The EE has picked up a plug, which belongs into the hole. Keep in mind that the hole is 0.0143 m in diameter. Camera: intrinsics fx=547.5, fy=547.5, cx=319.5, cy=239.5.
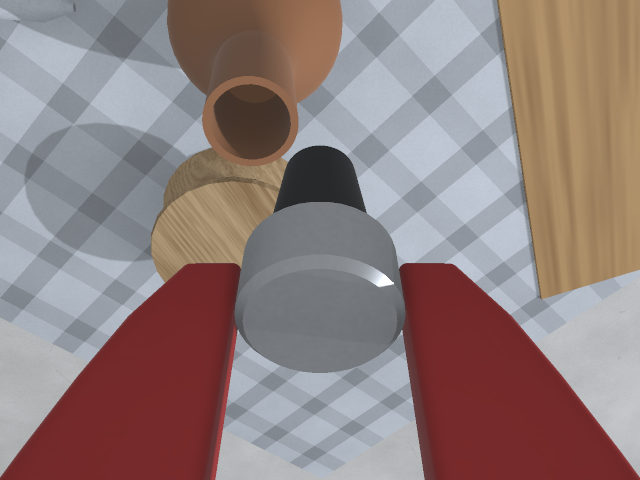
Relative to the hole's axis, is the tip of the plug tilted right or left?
right
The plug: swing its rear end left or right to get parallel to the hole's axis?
right
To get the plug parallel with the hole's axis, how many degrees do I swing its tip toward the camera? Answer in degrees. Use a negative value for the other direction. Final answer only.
-4.4
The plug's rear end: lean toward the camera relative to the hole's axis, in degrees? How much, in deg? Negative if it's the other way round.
-4.4
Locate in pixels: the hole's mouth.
(250, 123)
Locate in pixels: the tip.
(319, 176)
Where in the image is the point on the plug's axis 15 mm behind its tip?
(319, 240)
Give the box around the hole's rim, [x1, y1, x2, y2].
[210, 84, 290, 159]
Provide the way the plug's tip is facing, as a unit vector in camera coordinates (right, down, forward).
[0.00, -0.64, 0.77]
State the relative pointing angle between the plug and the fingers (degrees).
0.0
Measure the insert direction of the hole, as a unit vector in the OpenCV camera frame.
[-0.08, -0.57, 0.81]
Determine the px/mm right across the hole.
5.6
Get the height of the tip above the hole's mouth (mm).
20.3
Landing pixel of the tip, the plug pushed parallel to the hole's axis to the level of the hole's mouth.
(310, 122)
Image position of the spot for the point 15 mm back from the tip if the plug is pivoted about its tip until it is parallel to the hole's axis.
(329, 233)
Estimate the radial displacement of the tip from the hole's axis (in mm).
10.7
